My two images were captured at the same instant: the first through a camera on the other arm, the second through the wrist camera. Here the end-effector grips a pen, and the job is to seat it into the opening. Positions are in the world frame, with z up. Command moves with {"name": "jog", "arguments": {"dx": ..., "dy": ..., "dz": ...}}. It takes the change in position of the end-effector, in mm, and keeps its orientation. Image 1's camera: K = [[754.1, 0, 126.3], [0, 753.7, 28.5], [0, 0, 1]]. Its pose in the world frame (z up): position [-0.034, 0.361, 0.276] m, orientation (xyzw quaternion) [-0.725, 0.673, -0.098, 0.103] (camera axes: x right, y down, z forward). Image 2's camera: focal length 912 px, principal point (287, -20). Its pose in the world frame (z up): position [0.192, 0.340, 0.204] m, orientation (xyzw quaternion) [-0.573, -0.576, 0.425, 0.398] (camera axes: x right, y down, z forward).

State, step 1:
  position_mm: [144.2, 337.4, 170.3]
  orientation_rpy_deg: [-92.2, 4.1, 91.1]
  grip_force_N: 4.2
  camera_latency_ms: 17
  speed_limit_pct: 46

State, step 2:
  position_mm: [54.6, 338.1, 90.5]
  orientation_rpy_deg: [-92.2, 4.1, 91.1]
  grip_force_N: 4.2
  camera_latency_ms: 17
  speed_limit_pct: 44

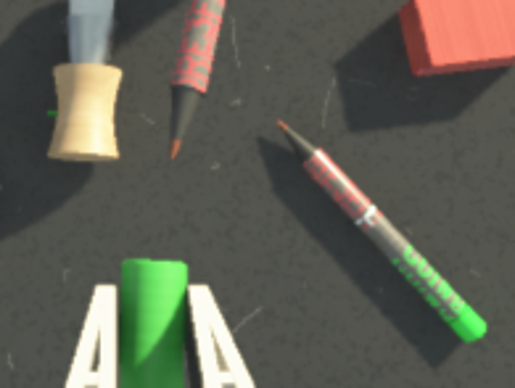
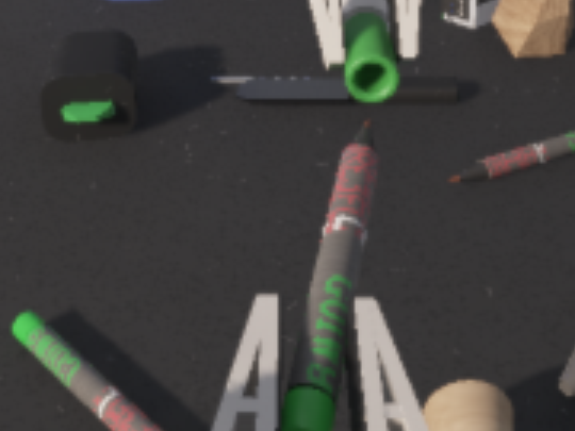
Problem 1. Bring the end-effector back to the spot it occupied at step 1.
{"name": "jog", "arguments": {"dx": 89.6, "dy": -0.7, "dz": 79.8}}
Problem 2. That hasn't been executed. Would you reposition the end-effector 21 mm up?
{"name": "jog", "arguments": {"dx": 0.0, "dy": 0.0, "dz": 21.0}}
